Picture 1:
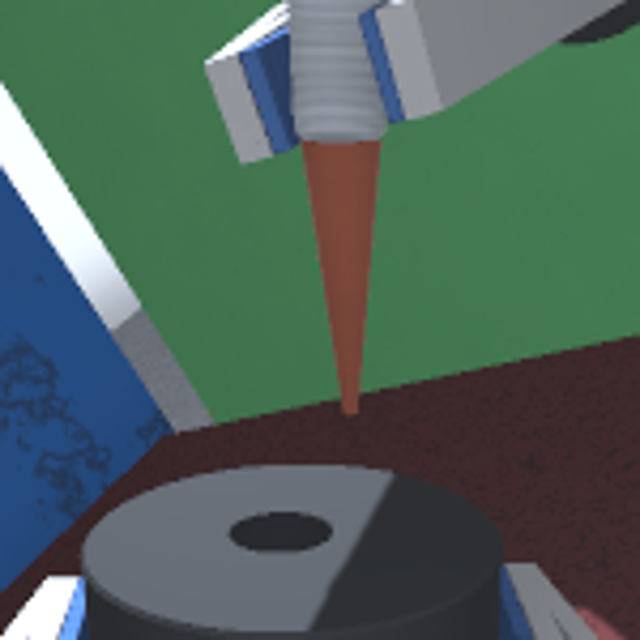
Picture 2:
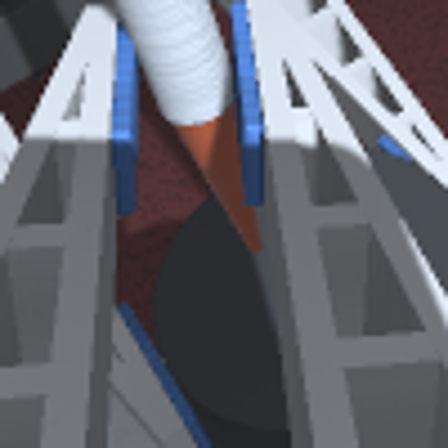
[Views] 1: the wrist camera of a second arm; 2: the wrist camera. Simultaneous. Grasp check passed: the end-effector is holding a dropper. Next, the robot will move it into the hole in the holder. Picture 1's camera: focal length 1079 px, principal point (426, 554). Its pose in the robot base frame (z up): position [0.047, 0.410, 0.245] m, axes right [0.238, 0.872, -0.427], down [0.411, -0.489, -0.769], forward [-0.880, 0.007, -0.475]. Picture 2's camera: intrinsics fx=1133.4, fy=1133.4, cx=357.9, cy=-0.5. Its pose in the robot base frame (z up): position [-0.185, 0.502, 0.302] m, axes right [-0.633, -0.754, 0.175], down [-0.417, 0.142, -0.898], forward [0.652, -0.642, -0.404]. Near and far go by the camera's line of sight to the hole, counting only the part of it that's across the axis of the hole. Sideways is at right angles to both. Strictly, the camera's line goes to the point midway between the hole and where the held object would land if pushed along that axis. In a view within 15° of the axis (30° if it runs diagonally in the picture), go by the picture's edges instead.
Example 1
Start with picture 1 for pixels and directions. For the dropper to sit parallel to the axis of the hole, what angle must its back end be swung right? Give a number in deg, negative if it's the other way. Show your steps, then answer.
Tip at (350, 412)
30 mm back along its center line: (341, 158)
If it were straight, that would be at (348, 158)
The difference has a component of 7.2 px left
At about 8.84 px/mm, that's 7.2 / 8.84 = 0.8 mm
Its back end leans asin(0.8 / 30) = 2° that way, so its tip points right
So: 2
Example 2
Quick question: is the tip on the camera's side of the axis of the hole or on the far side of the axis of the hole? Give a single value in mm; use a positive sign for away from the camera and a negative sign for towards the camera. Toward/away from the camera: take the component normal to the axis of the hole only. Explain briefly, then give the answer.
Picture 1: tip at (350, 412), hole at (281, 531)
Picture 2: tip at (256, 248), hole at (323, 267)
Let g be the gap along the axis, d the offset away from picture 1's camera, and s the offset to the right in picture 1
s ≈ 9.1 mm
In picture 1 it looks 14.6 mm out along the axis: 0.92 g + 0.4 d - 0.01 s = 14.6
In picture 2 it looks 6.1 mm out along the axis: 0.6 g - 0.77 d - 0.2 s = 6.1
Solving: g = 15.3 mm, d = 1.6 mm
So: 1.6
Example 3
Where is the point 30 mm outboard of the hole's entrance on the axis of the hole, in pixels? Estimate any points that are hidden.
(272, 296)
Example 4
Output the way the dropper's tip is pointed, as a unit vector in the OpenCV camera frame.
[0.00, 0.91, 0.42]
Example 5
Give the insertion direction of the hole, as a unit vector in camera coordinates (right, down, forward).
[-0.02, 0.91, 0.42]
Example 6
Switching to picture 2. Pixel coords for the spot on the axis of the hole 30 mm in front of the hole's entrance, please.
(279, 146)
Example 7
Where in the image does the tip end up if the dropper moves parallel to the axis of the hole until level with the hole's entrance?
(280, 306)
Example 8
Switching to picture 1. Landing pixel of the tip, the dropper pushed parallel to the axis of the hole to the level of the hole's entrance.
(351, 525)
